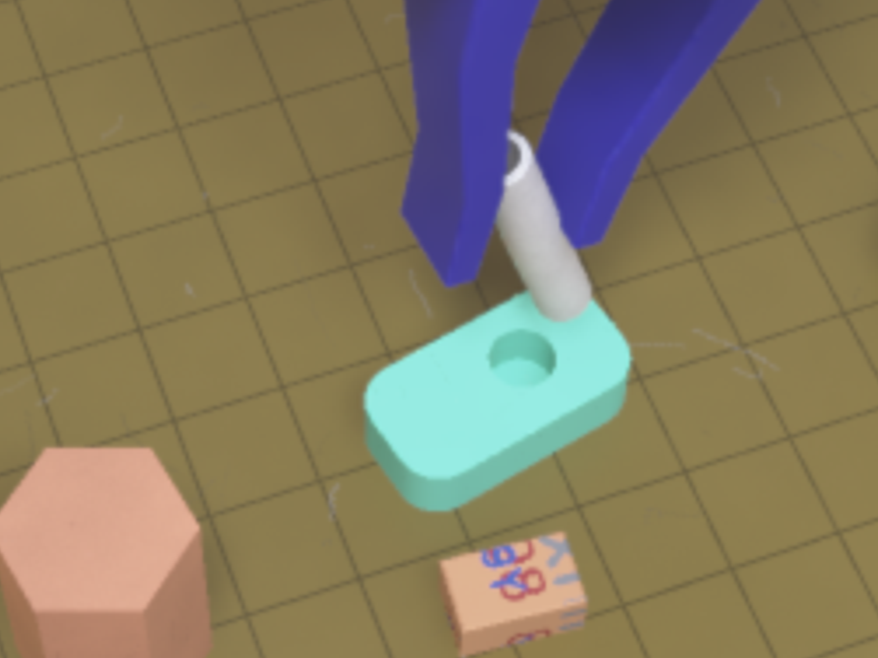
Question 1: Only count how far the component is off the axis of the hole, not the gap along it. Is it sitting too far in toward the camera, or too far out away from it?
Too far out away from it
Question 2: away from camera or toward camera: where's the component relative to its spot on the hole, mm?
away from camera, 11.1 mm
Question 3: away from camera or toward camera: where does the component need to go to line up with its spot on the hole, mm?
toward camera, 11.1 mm
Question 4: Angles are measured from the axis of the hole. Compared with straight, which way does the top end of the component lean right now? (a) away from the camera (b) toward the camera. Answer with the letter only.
b
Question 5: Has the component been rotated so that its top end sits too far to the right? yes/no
no
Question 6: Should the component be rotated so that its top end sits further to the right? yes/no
yes
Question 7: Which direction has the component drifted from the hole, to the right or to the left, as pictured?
It has drifted to the right.
